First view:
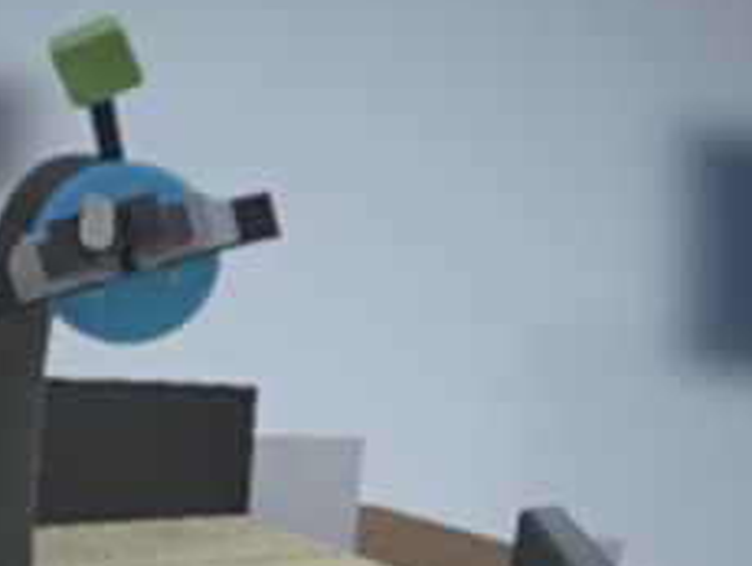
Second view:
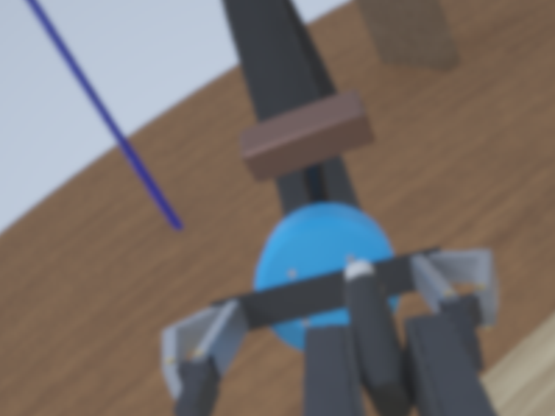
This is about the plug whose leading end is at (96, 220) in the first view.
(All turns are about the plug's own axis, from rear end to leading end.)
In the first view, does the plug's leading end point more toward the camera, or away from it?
toward
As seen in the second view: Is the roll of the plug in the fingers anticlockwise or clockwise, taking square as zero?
anticlockwise
